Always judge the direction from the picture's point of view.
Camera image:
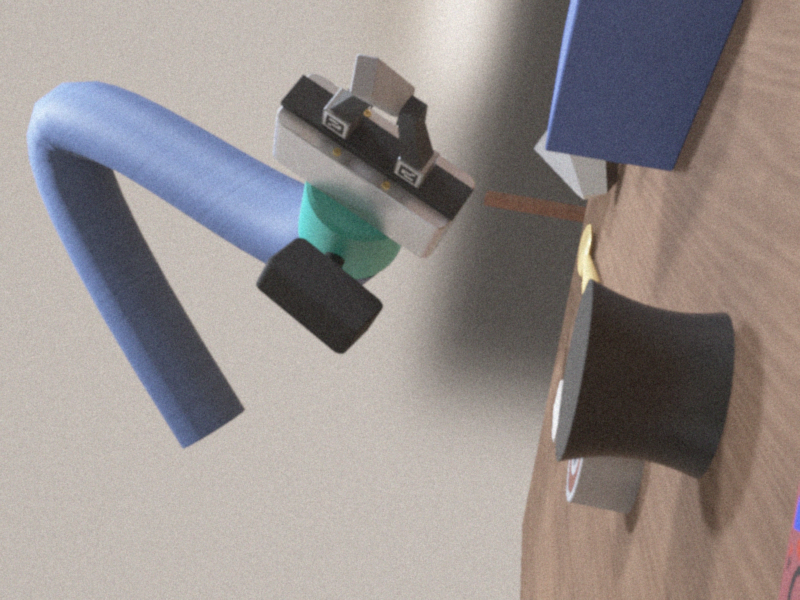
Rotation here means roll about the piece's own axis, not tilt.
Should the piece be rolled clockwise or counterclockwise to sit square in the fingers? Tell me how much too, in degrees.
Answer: 23 deg clockwise
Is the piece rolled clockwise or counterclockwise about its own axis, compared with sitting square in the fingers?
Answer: Counterclockwise
